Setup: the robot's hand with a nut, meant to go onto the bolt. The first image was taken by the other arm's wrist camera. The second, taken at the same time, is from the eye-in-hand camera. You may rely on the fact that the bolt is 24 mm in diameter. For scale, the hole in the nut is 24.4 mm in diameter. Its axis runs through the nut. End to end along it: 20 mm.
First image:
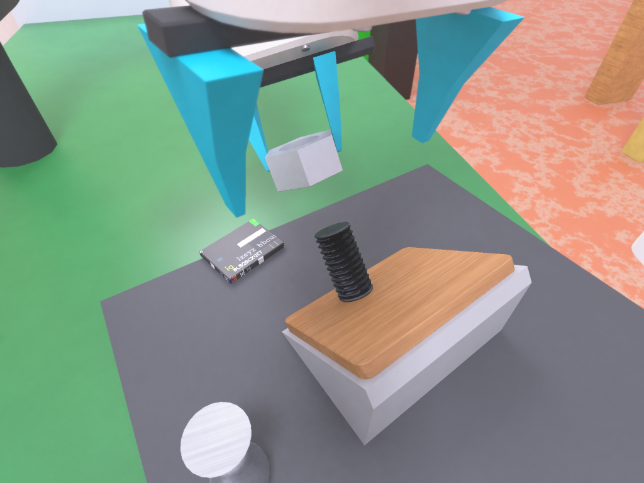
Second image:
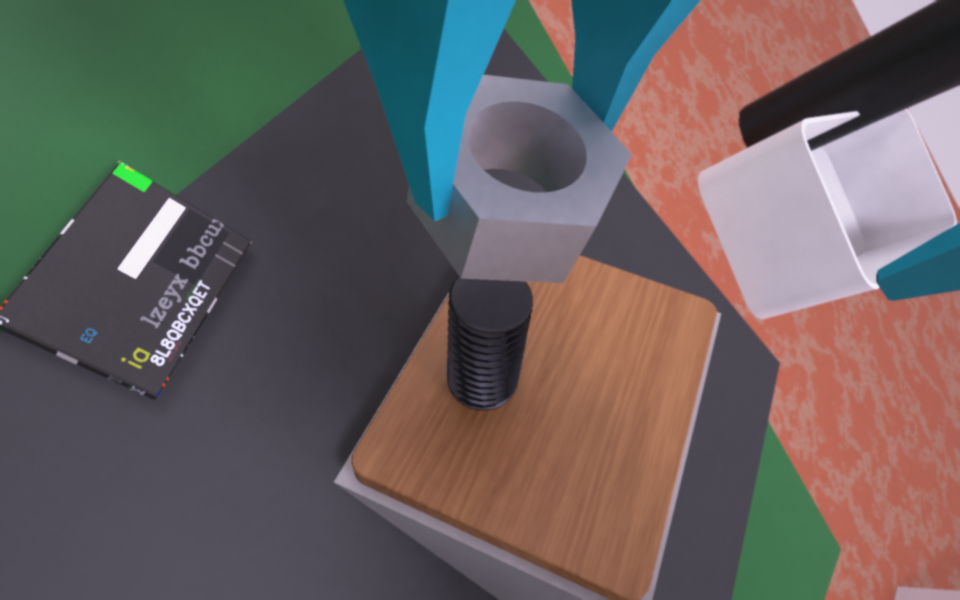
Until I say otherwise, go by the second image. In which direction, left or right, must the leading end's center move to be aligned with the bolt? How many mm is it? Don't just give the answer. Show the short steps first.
Leading end at (504, 209), bolt at (491, 295)
Gap along the axis ≈ 34.3 mm
Pushed straight on, it lands at (494, 301)
Its miss has a component of 3.7 px right
Scale that way ≈ 3.69 px/mm
Offset = 3.7 / 3.69 = 1.0 mm
=> left, 1.0 mm
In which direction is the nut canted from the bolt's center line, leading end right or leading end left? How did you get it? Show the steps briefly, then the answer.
Leading end at (504, 209)
20 mm back along its center line: (527, 146)
If it were straight, that would be at (513, 137)
The difference has a component of 15.0 px right
At about 5.02 px/mm, that's 15.0 / 5.02 = 3.0 mm
Its back end leans asin(3.0 / 20) = 9° that way, so its leading end points left
=> left
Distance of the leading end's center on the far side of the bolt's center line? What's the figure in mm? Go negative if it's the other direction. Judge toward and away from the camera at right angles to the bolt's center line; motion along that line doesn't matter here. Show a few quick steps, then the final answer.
The second image: leading end at (504, 209), bolt at (491, 295)
The first image: leading end at (310, 176), bolt at (331, 228)
Let g be the gap along the axis, d the offset away from the second image's camera, and s the offset to the right in the second image
s ≈ 1.0 mm
In the second image it looks 19.7 mm out along the axis: 0.62 g + 0.79 d = 19.7
In the first image it looks 33.1 mm out along the axis: 0.98 g + 0.14 d - 0.14 s = 33.1
Solving: g = 34.2 mm, d = -1.9 mm
=> -1.9
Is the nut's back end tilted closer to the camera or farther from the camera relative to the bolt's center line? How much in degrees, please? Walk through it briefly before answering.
Leading end at (504, 209)
20 mm back along its center line: (527, 146)
If it were straight, that would be at (513, 137)
The difference has a component of 6.2 px closer to the camera
At about 3.17 px/mm, that's 6.2 / 3.17 = 2.0 mm
Its back end leans asin(2.0 / 20) = 6° that way, so its leading end points farther from the camera
=> closer, 6°
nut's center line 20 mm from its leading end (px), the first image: (298, 143)
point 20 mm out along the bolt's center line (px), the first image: (319, 198)
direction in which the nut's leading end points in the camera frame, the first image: [0.31, 0.87, 0.39]
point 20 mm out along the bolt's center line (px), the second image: (496, 245)
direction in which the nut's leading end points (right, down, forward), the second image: [-0.19, 0.50, 0.84]
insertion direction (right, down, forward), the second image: [-0.05, 0.61, 0.79]
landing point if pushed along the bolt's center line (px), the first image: (330, 229)
